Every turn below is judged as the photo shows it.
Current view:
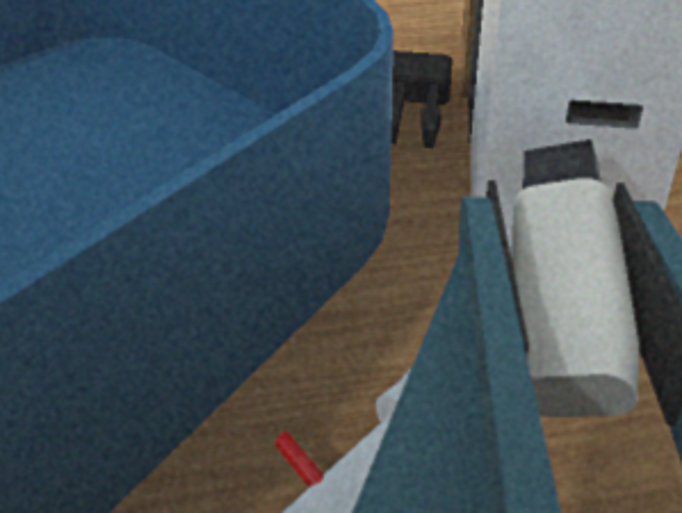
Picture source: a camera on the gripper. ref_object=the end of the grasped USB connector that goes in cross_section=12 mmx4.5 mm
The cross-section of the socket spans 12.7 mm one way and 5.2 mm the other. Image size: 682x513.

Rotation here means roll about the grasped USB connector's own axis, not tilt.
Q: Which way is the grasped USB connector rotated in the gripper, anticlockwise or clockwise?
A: anticlockwise
